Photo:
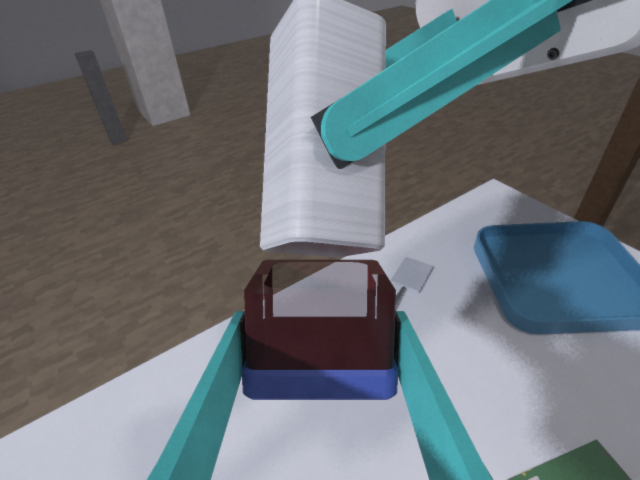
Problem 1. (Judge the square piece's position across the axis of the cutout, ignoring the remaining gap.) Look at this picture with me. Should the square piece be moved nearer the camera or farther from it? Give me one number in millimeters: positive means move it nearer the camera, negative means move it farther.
+2 mm
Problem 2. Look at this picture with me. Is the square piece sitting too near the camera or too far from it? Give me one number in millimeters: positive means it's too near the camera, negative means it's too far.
-2 mm
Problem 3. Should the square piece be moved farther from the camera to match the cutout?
No
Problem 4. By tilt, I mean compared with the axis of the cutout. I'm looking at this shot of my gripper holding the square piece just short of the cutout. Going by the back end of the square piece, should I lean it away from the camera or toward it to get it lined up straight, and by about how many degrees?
Toward the camera, 18°
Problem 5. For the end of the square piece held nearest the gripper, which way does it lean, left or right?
right
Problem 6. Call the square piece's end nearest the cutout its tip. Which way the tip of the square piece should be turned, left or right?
It should be turned to the right.
